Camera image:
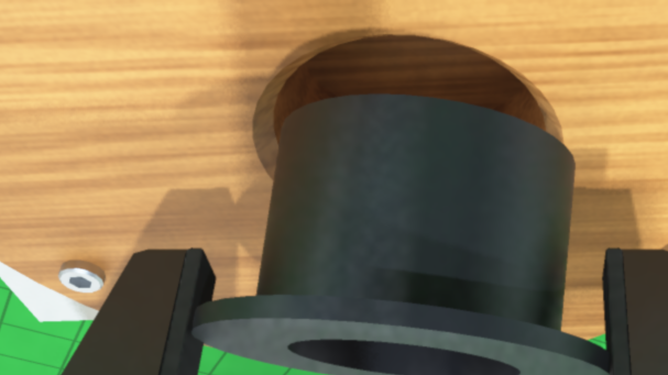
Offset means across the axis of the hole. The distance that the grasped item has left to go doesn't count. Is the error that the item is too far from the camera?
No
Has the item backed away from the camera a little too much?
No
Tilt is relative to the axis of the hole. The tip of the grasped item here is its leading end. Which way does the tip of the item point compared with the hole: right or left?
Right
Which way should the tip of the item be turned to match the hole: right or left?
Left
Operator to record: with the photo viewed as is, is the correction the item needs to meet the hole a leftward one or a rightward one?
Leftward
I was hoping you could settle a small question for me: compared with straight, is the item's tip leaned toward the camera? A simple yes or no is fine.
Yes
